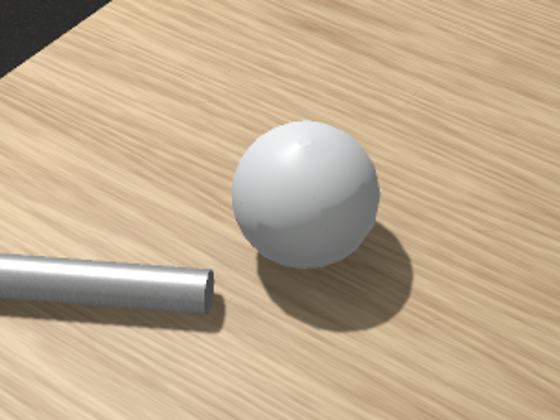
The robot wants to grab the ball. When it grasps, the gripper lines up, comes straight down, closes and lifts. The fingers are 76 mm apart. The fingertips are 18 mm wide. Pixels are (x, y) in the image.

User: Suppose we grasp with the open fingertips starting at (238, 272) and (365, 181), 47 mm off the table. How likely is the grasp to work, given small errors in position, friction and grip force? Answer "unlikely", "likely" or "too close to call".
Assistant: unlikely
